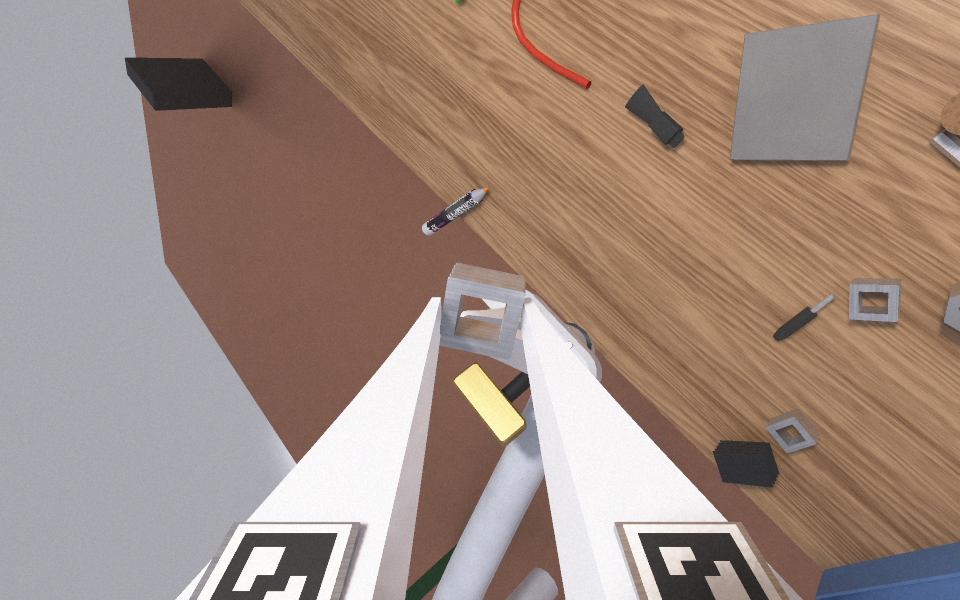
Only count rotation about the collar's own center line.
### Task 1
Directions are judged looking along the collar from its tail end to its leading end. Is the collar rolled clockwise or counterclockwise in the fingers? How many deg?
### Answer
clockwise, 10°

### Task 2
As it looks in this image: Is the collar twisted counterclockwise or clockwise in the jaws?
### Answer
clockwise

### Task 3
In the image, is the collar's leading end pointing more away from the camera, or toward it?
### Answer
away
